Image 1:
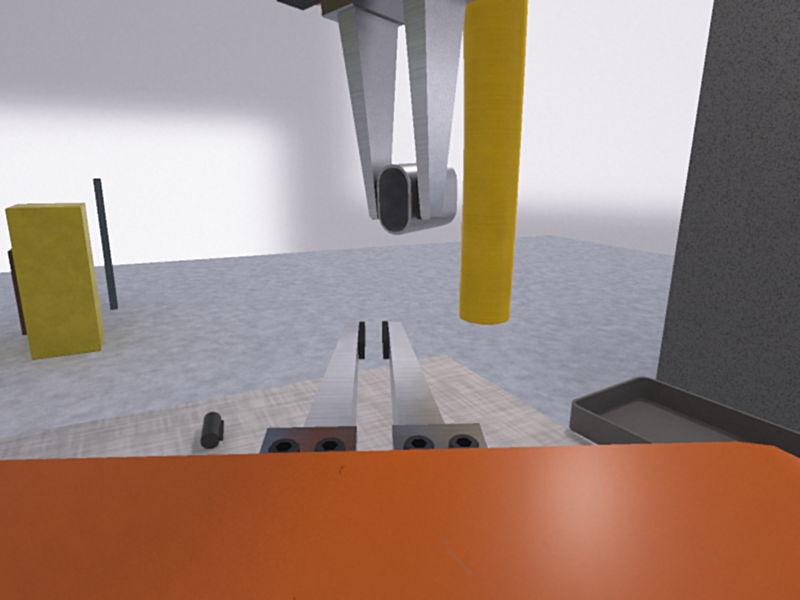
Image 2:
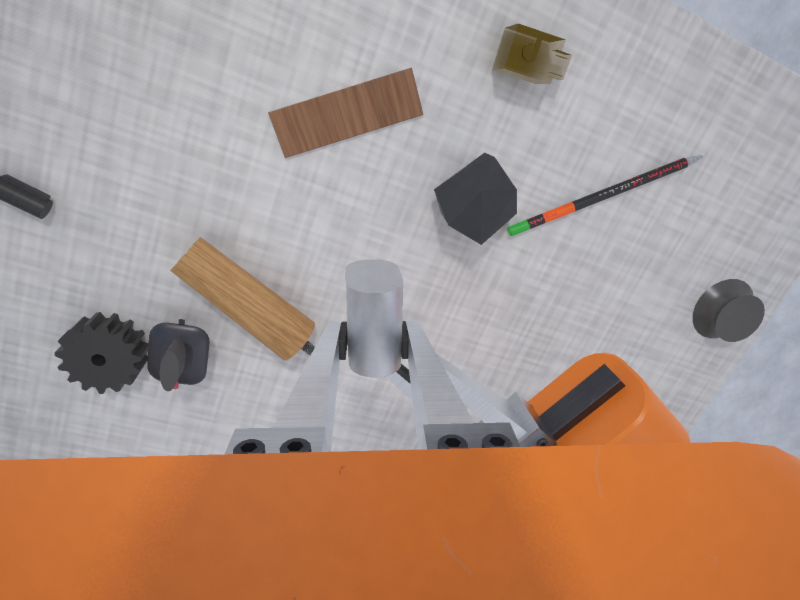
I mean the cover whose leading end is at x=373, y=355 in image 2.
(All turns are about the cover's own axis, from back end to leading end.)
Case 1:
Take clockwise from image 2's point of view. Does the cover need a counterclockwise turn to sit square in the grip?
no
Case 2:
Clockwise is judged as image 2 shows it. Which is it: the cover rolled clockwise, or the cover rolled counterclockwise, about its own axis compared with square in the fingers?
counterclockwise
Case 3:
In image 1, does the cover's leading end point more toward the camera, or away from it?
toward
